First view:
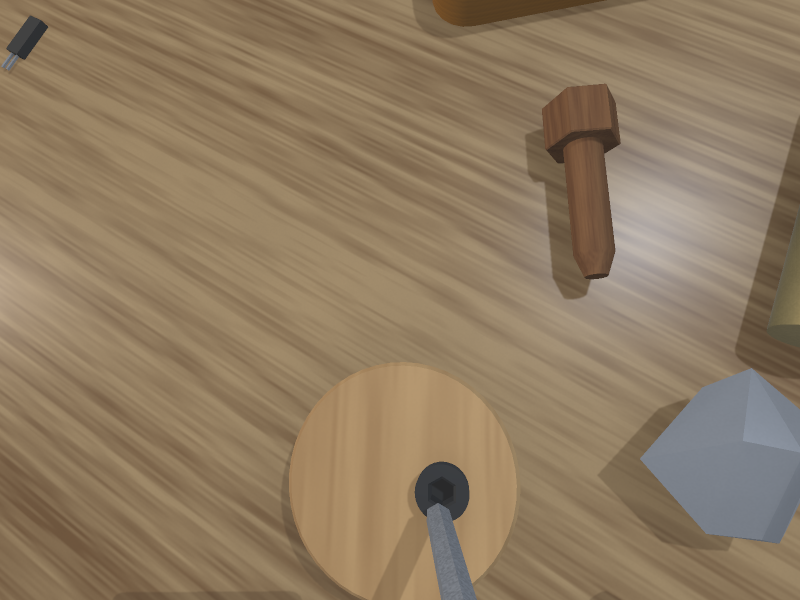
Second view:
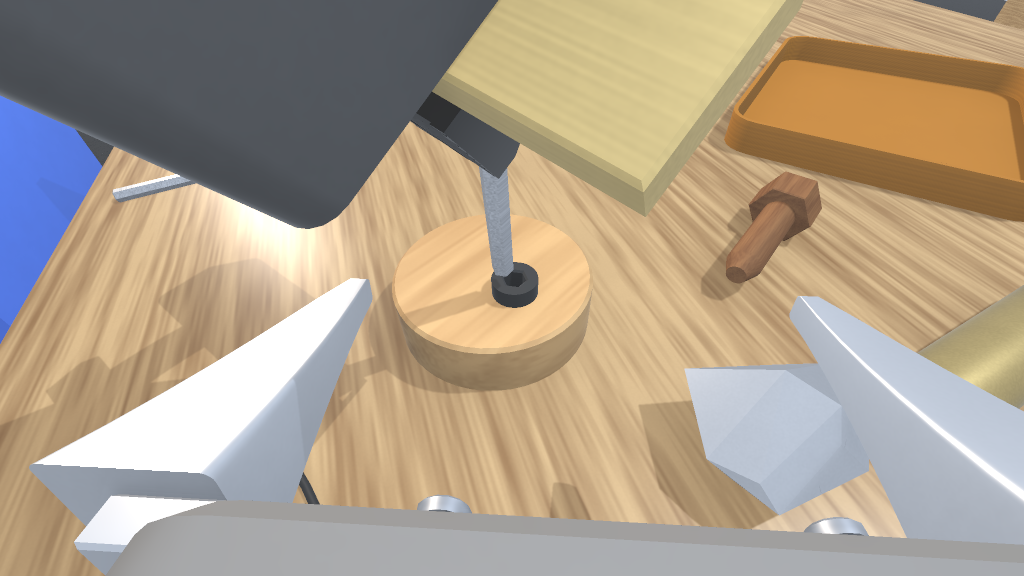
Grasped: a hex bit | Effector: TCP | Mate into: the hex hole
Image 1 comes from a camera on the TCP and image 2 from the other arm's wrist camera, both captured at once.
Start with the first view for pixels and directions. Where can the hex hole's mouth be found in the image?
(441, 493)

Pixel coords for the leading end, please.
(437, 515)

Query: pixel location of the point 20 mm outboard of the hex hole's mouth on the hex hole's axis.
(439, 507)

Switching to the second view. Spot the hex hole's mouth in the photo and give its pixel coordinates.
(514, 277)

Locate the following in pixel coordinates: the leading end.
(502, 268)

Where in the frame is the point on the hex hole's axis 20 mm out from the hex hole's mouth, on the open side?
(513, 233)

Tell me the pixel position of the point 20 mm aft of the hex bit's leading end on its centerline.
(499, 232)

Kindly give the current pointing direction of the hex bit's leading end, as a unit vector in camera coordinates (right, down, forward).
[0.04, 0.51, 0.86]

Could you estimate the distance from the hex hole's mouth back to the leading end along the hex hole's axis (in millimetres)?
7

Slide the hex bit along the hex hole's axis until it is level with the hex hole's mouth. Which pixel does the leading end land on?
(503, 283)

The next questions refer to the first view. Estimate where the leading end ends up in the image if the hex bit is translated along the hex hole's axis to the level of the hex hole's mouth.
(438, 509)

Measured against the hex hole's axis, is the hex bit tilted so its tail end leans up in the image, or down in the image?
Down

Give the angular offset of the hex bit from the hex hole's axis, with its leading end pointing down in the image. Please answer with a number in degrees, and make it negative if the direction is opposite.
-11

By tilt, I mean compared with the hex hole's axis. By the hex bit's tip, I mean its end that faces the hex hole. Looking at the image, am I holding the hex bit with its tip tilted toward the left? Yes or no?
Yes

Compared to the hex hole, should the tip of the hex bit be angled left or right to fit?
Right.

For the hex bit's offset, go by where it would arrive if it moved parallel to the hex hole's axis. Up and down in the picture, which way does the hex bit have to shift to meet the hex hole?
Up
